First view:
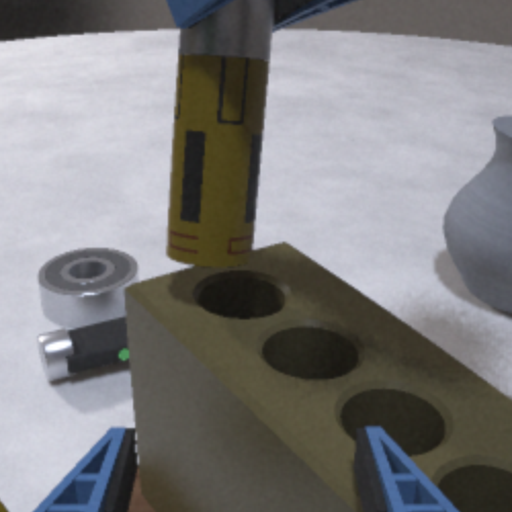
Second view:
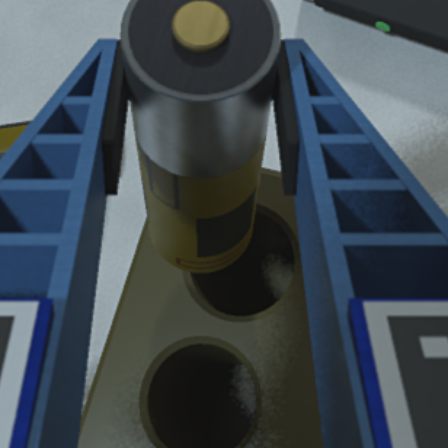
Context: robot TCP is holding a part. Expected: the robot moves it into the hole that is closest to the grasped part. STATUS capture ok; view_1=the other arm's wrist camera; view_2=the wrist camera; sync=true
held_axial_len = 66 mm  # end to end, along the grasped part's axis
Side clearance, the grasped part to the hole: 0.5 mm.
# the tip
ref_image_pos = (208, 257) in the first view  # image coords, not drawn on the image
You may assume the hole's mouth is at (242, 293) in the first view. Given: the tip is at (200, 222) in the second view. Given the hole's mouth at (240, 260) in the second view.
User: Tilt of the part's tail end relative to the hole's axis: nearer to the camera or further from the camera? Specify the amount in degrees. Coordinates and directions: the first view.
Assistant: further, 13°
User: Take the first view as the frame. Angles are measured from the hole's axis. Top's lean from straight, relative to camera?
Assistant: 13° away from the camera.
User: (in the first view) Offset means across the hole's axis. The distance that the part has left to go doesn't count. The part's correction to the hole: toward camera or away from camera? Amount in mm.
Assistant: Away from camera, 0.7 mm.
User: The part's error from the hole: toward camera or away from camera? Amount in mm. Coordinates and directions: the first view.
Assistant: Toward camera, 0.7 mm.
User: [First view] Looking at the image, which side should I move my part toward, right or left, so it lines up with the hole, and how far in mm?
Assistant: Right, 7.3 mm
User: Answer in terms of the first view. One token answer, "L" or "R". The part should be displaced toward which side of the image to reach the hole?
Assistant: R
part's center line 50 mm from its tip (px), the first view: (226, 22)
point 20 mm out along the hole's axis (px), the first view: (244, 210)
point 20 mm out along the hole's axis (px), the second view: (218, 236)
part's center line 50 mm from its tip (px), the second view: (200, 90)
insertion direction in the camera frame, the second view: [0.22, 0.36, 0.91]
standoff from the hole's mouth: 9.2 mm
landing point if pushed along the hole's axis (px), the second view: (211, 234)
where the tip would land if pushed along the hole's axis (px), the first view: (208, 294)
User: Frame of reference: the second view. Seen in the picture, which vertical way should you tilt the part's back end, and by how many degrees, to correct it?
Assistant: Down, 6°
